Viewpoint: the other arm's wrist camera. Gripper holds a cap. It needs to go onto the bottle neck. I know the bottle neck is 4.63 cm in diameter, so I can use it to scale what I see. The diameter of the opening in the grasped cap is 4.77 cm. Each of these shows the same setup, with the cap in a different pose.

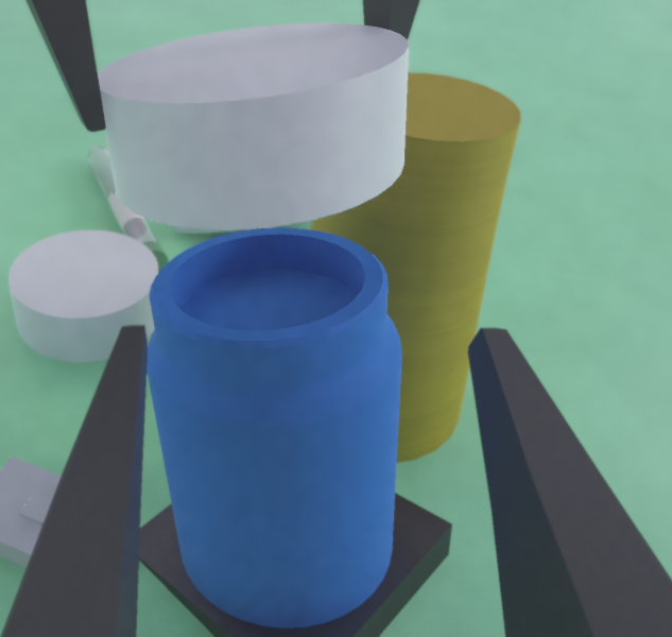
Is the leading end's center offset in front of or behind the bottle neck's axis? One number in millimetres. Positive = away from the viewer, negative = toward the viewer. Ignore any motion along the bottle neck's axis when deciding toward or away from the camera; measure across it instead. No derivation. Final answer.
-0.3
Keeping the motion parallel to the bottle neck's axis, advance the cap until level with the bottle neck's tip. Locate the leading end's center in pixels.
(263, 277)

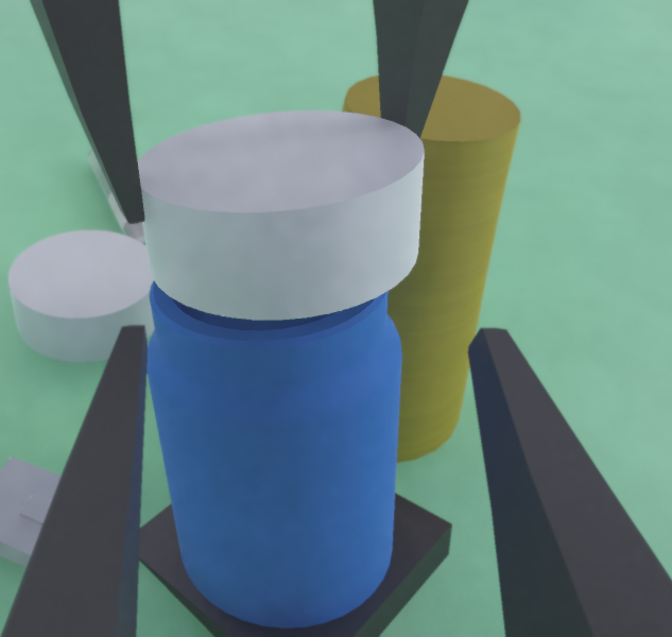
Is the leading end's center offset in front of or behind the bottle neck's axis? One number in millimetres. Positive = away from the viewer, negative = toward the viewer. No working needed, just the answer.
1.2
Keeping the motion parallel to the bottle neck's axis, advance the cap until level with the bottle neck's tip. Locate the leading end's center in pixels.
(281, 272)
